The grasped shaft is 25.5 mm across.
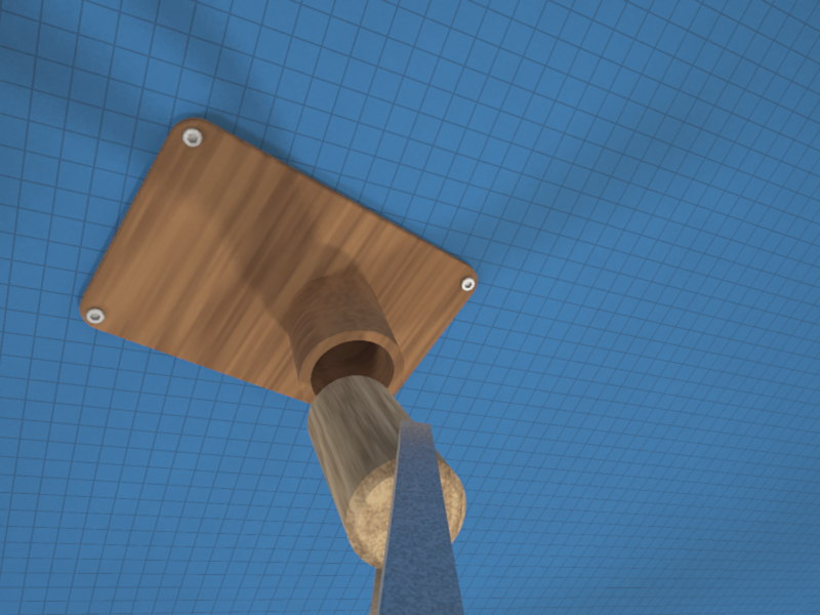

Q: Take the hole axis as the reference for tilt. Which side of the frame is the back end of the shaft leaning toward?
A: Right

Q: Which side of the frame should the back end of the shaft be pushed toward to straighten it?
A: Left

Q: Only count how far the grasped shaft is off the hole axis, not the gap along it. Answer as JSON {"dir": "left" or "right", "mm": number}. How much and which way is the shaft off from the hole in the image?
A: {"dir": "left", "mm": 4}

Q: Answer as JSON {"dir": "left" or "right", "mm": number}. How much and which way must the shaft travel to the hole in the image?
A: {"dir": "right", "mm": 4}

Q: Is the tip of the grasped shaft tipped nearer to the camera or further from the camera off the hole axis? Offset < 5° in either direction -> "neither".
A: Further

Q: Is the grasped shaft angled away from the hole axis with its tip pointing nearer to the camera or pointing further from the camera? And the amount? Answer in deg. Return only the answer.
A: Further, 19°

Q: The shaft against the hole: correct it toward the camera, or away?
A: away

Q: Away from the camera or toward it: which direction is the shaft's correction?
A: Away from the camera.
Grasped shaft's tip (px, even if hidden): (351, 416)
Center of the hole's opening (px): (353, 375)
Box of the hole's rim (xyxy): [310, 340, 394, 408]
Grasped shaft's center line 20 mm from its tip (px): (367, 444)
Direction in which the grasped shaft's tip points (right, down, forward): [-0.29, -0.20, 0.94]
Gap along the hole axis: 20 mm
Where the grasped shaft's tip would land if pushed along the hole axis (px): (338, 374)
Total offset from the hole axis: 5 mm
